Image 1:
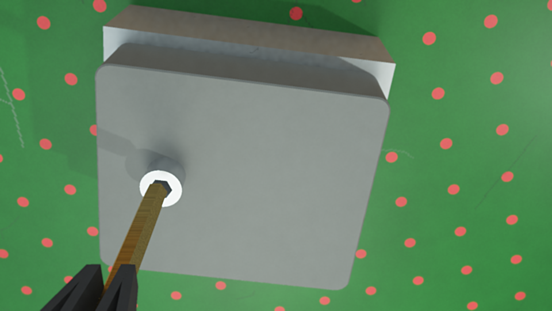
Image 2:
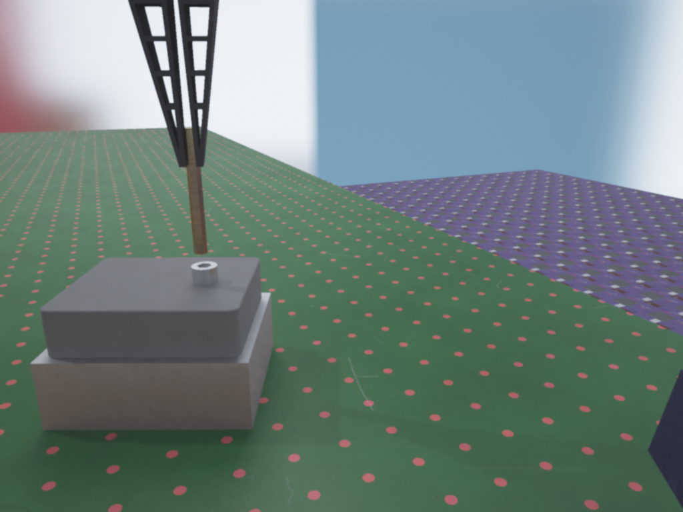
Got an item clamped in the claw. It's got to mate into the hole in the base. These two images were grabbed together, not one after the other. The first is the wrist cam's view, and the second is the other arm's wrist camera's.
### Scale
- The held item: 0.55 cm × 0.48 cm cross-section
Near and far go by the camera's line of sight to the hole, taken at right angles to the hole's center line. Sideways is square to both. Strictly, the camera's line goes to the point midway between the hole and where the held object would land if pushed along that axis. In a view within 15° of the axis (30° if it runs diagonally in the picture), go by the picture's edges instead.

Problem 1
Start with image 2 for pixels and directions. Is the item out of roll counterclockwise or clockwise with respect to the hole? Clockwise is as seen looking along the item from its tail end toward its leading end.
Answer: counterclockwise

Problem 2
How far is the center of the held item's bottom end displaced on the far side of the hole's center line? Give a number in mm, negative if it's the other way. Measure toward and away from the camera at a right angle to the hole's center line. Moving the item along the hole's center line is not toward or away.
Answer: -3.0

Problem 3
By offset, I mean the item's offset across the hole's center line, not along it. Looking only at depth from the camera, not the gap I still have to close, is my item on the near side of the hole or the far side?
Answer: It's on the near side.

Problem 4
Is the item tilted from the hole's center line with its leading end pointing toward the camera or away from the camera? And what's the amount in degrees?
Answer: 0°

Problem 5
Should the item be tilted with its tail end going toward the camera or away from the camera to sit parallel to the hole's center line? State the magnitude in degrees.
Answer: 0°
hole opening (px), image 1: (160, 188)
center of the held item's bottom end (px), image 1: (156, 191)
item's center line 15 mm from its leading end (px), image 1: (142, 225)
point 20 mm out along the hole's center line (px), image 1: (143, 233)
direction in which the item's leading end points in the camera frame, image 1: [0.01, -0.45, 0.89]
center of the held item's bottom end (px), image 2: (200, 253)
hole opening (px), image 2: (204, 265)
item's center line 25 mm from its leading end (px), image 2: (195, 194)
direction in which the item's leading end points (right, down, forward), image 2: [0.00, 0.95, 0.31]
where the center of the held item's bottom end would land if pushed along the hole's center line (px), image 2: (202, 268)
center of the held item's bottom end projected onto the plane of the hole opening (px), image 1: (161, 178)

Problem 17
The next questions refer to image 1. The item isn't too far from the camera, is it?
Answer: No, it isn't.

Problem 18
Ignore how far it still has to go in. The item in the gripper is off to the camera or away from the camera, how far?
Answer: To the camera, 3.1 mm.
